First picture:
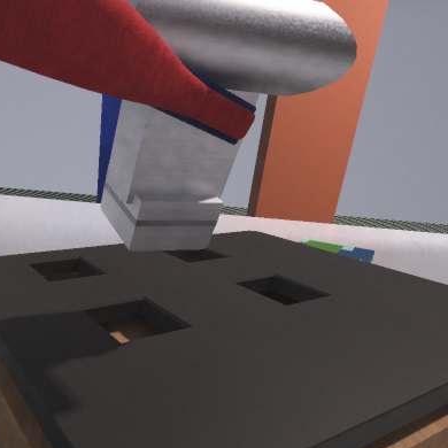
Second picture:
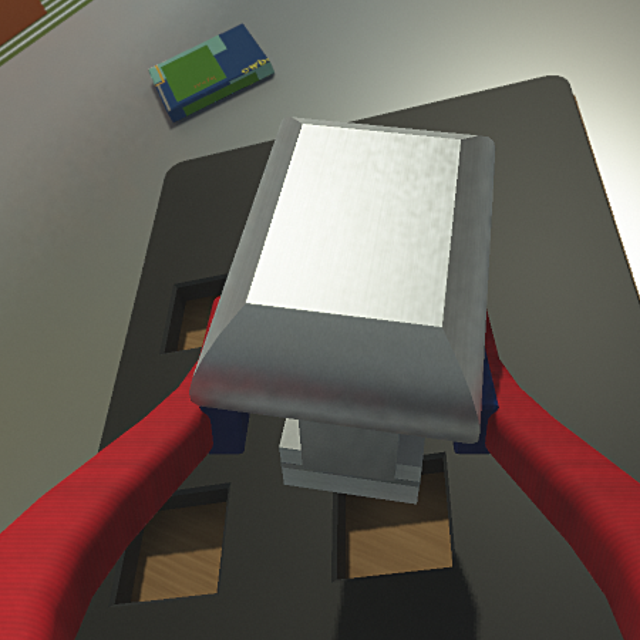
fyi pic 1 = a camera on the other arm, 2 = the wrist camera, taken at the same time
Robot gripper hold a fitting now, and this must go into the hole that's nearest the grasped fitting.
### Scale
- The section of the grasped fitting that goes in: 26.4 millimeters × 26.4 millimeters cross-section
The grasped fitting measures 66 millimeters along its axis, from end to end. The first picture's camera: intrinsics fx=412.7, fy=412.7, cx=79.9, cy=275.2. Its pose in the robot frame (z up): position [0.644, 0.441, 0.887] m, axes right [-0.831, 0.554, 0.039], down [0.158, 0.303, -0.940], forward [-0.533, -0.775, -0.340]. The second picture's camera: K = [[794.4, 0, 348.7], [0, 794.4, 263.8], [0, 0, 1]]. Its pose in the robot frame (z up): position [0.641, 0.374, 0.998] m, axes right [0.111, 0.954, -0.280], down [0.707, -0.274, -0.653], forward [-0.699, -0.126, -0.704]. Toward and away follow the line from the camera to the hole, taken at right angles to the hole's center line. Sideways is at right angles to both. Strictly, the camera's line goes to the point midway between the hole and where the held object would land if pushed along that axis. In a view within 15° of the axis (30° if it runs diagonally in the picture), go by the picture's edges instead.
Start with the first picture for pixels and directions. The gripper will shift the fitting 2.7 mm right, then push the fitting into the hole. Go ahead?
Not yet. That move goes the wrong way. Swing the fitting's top 9° left and 14° farther from the camera, pivoting on its tip. Twist it 9° counterclockwise, as seen from its top. Move the fitting 2.7 mm left. Then push it straight in.

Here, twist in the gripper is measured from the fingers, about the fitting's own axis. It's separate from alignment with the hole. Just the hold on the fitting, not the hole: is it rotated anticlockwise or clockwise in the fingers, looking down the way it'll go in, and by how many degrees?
Clockwise, 9°

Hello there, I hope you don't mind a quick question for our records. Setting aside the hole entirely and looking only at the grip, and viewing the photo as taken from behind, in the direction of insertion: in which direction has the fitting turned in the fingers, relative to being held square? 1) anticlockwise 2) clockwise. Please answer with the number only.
2
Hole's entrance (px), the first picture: x=133, y=316
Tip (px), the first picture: x=150, y=229
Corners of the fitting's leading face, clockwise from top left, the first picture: x=101, y=211, x=167, y=211, x=203, y=249, x=129, y=251
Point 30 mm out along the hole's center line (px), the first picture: x=141, y=233
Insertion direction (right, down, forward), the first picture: [-0.04, 0.94, 0.34]
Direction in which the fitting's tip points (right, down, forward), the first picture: [-0.15, 0.81, 0.56]
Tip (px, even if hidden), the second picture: x=359, y=438
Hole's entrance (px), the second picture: x=390, y=514
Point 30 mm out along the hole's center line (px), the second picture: x=355, y=452
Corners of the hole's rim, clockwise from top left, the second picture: x=336, y=470, x=442, y=455, x=451, y=564, x=335, y=578
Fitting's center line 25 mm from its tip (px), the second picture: x=360, y=370
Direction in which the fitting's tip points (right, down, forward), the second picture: [0.00, 0.67, 0.74]
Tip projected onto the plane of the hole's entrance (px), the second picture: x=395, y=504
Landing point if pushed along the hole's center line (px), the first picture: x=141, y=316
